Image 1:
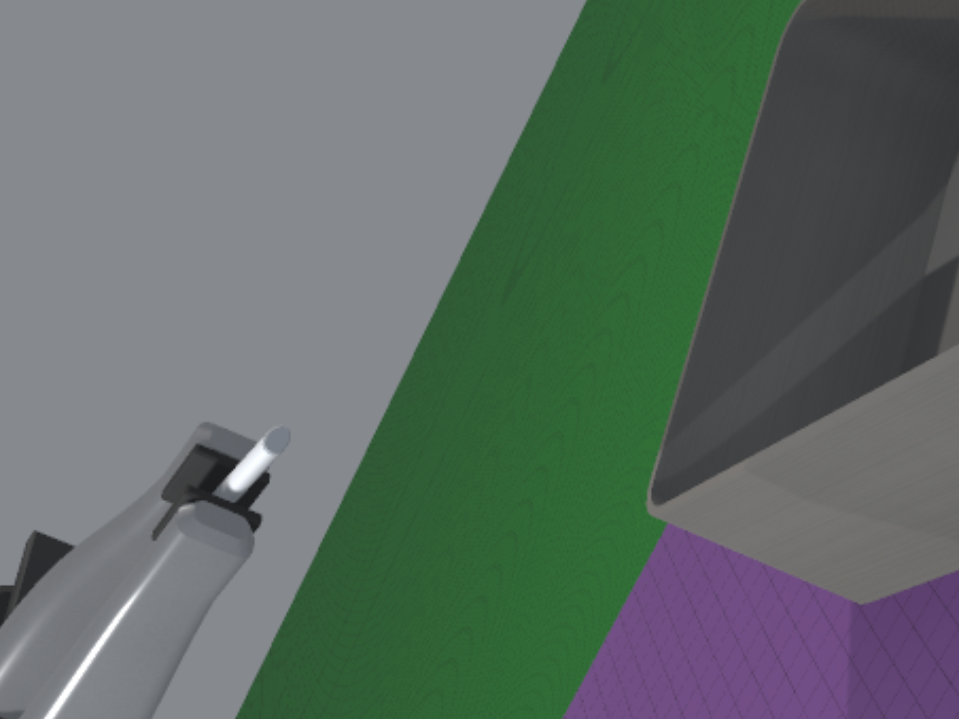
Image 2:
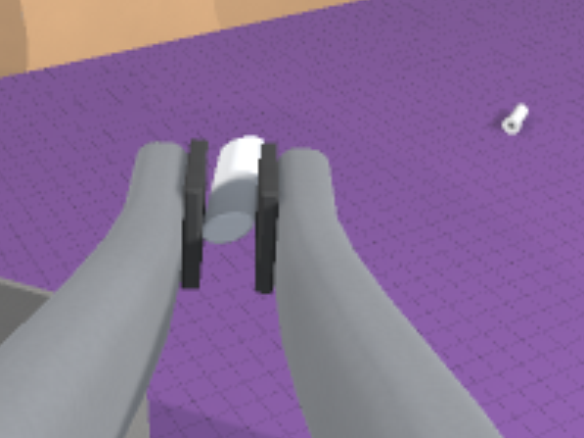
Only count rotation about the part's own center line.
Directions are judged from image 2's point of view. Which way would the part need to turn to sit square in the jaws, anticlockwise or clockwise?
Clockwise
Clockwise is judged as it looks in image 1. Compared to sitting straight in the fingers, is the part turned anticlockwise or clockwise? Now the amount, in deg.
Clockwise, 24 deg
